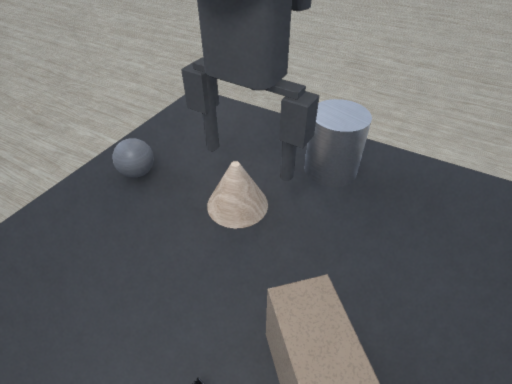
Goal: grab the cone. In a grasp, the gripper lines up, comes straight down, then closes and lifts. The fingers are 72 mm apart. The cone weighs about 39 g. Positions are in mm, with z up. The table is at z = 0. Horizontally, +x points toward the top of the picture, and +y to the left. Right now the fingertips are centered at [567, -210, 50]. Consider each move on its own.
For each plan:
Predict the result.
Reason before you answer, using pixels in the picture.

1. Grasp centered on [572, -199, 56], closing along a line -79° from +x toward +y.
Open fingertips: [199, 159] and [273, 149]
Their height above the table: 56 mm
Way in: clear.
Between the pads: nothing. They close 5 mm short of it.
Answer: The fingers miss it, and close on air.

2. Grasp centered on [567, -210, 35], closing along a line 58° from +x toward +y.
Open fingertips: [218, 161] and [280, 186]
Their height above the table: 35 mm
Way in: clear.
The fingers overlap it by 14 mm from their tips.
They meet a corner or a slope.
That's too steep for friction to hold.
Answer: It slips out as the fingers close.
